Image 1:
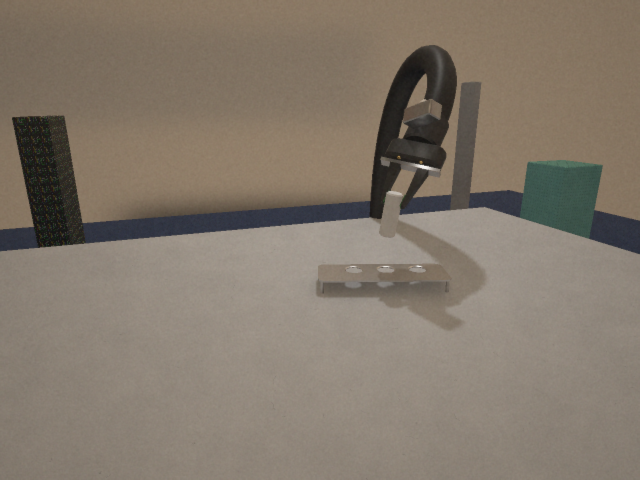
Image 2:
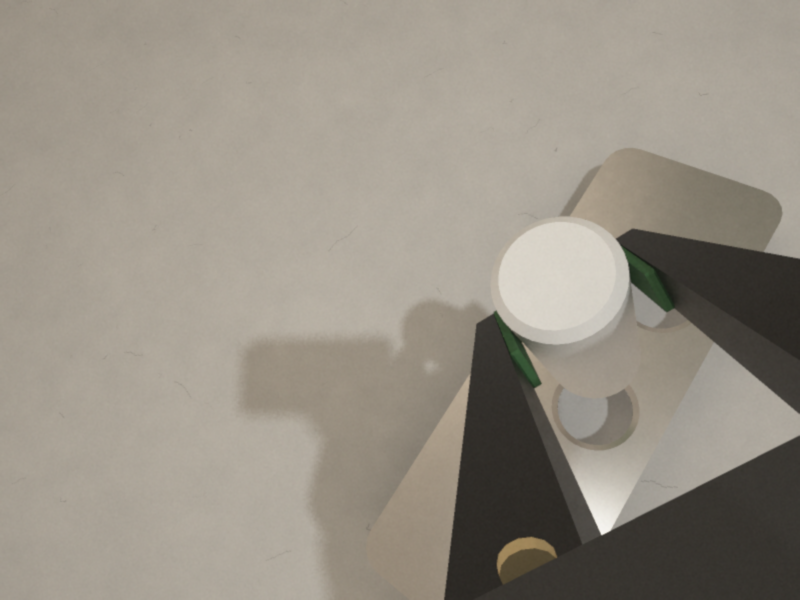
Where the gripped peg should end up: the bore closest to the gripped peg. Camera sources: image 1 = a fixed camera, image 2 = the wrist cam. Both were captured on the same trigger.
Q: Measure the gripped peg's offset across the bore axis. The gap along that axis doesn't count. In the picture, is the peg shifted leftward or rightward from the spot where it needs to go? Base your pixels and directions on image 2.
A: It's shifted leftward.

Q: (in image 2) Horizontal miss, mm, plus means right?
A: -0.8 mm

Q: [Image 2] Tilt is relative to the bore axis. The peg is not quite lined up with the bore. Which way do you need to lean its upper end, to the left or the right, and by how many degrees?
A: To the right, 7°

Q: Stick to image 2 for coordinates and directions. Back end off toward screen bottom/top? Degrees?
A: Toward screen bottom, 4°

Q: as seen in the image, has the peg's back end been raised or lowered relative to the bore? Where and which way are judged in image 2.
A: it's been lowered.

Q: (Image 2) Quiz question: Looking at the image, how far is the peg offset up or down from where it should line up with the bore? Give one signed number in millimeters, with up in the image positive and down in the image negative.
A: +2.5 mm

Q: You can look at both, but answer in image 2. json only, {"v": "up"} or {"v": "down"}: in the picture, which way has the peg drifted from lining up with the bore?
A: {"v": "up"}
